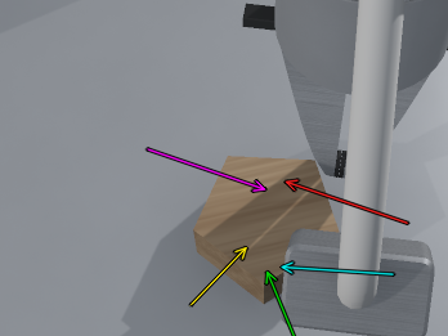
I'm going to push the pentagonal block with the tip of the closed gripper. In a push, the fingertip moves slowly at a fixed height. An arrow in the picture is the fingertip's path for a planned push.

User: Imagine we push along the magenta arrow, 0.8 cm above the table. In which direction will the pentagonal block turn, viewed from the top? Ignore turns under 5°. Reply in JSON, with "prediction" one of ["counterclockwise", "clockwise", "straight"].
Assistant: {"prediction": "clockwise"}
